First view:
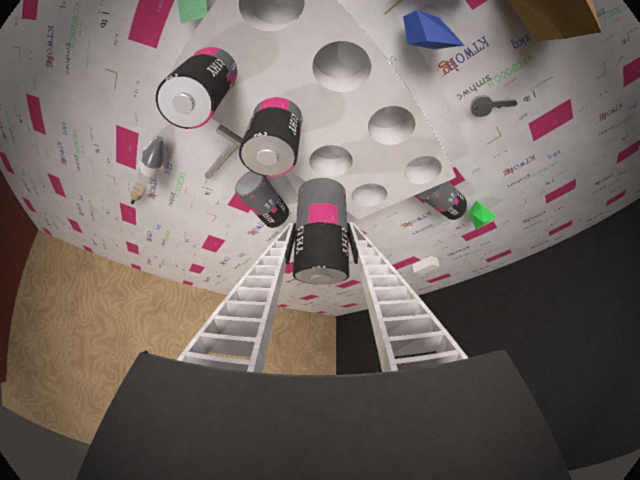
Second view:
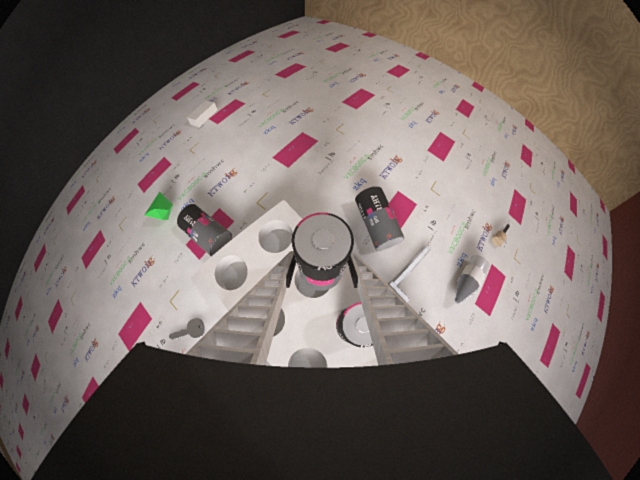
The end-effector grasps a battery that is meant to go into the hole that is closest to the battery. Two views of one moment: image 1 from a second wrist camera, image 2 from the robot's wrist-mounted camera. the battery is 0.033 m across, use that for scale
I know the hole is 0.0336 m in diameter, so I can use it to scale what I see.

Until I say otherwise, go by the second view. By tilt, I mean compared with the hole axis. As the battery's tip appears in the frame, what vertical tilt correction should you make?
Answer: Tip tilted up
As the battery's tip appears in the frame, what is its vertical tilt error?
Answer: Tip tilted down
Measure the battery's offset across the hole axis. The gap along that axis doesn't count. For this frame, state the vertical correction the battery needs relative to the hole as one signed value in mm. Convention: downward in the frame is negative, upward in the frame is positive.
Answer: -1.8 mm
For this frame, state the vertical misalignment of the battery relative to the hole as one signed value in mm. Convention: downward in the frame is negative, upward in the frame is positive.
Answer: +1.8 mm
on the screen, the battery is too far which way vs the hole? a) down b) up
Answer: b
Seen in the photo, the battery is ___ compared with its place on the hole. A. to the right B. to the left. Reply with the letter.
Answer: A
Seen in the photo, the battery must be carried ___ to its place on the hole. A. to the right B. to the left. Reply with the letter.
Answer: B
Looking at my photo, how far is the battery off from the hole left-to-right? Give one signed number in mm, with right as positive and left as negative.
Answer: +6.7 mm
